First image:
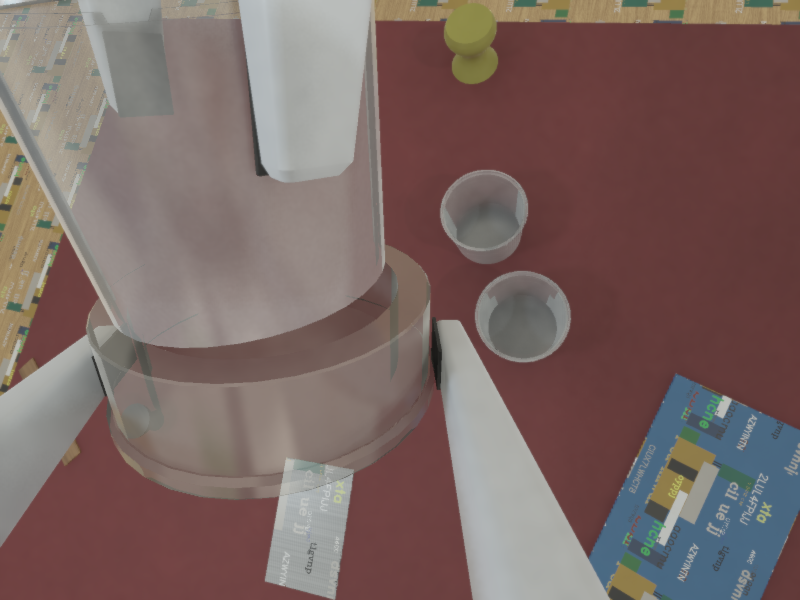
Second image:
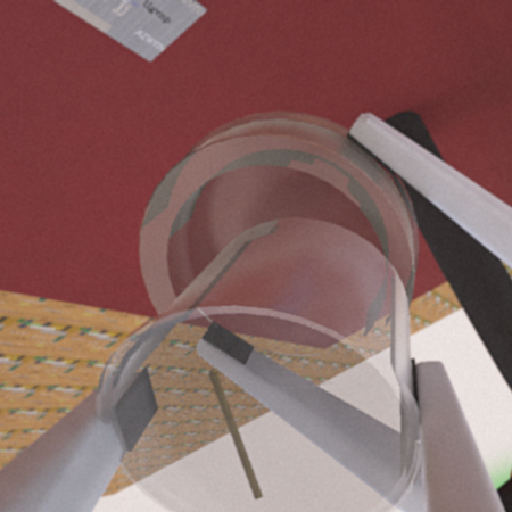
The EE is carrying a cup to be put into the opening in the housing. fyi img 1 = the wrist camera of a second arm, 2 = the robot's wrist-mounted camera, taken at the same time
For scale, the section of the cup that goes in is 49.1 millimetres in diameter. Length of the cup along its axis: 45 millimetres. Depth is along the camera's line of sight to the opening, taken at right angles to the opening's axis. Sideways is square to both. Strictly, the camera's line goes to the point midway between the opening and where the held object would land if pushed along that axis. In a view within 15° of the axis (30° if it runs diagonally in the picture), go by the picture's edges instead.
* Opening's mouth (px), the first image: (269, 285)
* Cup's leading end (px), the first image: (254, 272)
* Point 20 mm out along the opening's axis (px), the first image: (256, 192)
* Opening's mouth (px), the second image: (278, 276)
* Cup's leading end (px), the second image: (308, 313)
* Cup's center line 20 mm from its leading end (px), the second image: (291, 361)
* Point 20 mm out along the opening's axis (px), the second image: (260, 312)
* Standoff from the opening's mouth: 7.8 mm
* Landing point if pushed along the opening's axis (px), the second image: (313, 299)
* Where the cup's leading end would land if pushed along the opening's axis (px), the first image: (259, 309)
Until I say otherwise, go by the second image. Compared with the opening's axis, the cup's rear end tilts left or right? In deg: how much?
1° left
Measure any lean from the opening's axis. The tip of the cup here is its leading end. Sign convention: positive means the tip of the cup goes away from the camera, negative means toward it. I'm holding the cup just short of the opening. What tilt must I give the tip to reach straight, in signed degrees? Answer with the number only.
5
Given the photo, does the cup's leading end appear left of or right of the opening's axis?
Right
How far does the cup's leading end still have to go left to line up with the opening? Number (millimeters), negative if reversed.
10.2
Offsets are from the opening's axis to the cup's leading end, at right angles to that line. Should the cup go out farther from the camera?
No
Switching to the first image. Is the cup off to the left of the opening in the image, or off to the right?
It's off to the left.
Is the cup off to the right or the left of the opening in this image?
The left
